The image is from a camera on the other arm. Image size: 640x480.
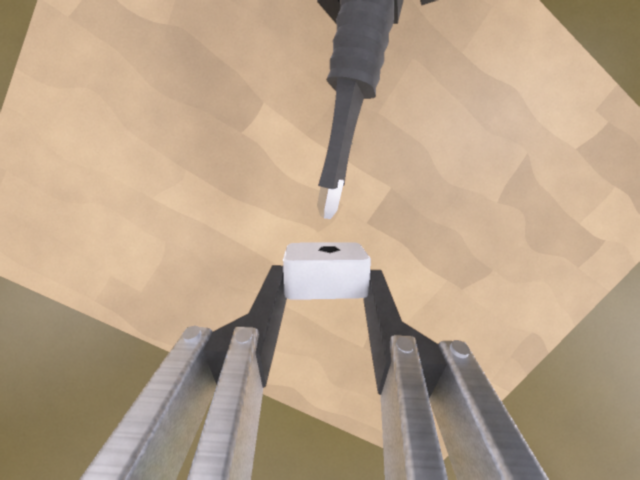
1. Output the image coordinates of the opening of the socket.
(329, 249)
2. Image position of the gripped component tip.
(325, 217)
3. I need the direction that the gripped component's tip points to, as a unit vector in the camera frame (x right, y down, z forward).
[-0.19, 0.92, 0.36]
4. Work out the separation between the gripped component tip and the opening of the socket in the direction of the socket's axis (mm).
14
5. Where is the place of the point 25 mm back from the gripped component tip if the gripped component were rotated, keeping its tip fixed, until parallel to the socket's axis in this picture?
(326, 152)
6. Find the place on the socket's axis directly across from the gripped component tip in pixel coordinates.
(329, 217)
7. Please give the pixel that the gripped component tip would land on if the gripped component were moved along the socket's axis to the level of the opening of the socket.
(325, 249)
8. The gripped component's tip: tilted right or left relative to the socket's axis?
left
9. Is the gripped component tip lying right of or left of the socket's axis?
left
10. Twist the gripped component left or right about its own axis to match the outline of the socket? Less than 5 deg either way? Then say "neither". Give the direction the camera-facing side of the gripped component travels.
right
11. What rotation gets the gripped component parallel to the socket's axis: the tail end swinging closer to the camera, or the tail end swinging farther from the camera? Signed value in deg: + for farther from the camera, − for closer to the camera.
4
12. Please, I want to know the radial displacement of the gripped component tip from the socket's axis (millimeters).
2
